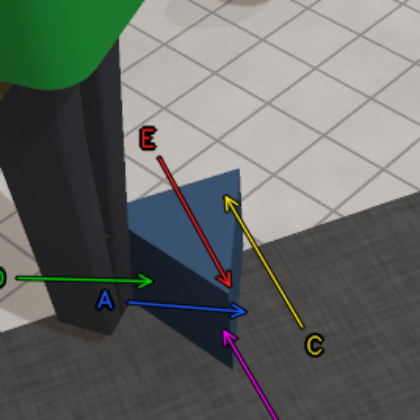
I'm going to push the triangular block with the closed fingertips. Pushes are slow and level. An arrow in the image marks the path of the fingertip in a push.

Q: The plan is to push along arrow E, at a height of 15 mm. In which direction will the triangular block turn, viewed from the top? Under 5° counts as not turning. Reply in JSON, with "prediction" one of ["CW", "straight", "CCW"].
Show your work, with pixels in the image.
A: The push goes from [159, 157] to [229, 285].
In the image, it goes mostly down.
The center of mass is at [193, 262]. Projected to the push's height, it's at [193, 270].
The push's line passes right of the center of mass.
Pushing down, right of the center of mass, turns it clockwise.
Answer: {"prediction": "CW"}
